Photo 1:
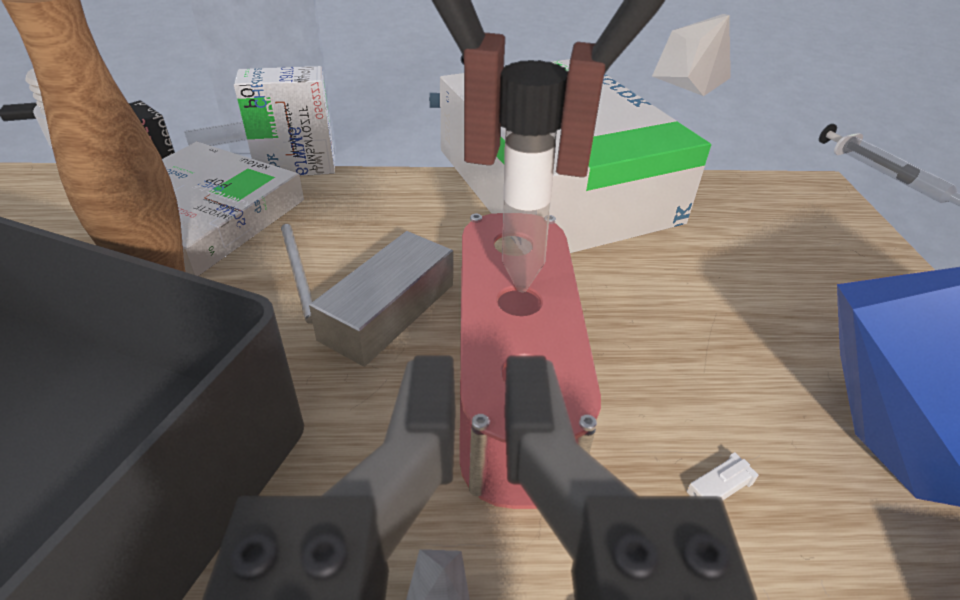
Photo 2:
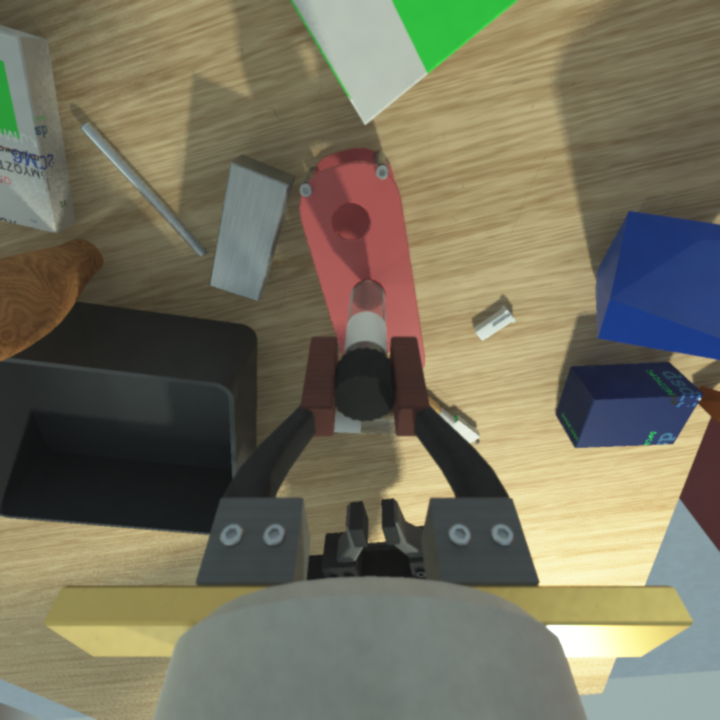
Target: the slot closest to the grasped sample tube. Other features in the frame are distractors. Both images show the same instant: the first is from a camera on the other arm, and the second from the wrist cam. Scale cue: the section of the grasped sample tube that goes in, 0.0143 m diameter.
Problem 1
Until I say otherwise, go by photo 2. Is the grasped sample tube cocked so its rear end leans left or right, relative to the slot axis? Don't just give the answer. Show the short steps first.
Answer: Tip at (368,283)
50 mm back along its center line: (365,350)
If it were straight, that would be at (370,348)
The difference has a component of 5.0 px left
At about 3.0 px/mm, that's 5.0 / 3.0 = 1.7 mm
Its rear end leans asin(1.7 / 50) = 2° that way, so its tip points right
So: Left
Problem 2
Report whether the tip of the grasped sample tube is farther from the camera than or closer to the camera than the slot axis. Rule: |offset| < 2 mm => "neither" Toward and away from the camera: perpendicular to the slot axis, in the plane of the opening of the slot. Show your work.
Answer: Photo 2: tip at (368,283), slot at (368,294)
Photo 1: tip at (521,288), slot at (519,300)
Let g be the gap along the axis, d the offset away from photo 2's camera, and s the offset to the right in photo 2
s ≈ 0.2 mm
In photo 2 it looks -4.8 mm out along the axis: 0.45 g + 0.89 d = -4.8
In photo 1 it looks 4.0 mm out along the axis: 0.75 g - 0.66 d - 0.02 s = 4.0
Solving: g = 0.4 mm, d = -5.6 mm
So: Closer
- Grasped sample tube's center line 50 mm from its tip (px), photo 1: (529,156)
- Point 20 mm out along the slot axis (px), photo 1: (524,252)
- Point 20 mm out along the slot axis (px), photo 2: (368,317)
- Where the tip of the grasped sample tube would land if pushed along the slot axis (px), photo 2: (368,283)
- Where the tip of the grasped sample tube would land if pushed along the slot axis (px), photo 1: (521,289)
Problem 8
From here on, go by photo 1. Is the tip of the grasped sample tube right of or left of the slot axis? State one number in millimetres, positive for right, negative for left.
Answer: 0.4
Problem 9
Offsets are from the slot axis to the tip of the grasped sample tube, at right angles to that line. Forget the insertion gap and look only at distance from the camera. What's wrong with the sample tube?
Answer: Too far from the camera.
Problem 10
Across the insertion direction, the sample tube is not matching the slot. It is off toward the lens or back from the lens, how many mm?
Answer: Back from the lens, 5.5 mm.
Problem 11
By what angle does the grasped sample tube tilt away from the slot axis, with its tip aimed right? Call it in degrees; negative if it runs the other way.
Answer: 2
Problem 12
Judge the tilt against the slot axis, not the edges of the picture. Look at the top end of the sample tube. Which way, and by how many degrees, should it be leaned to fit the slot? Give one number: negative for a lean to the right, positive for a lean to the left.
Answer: -2°
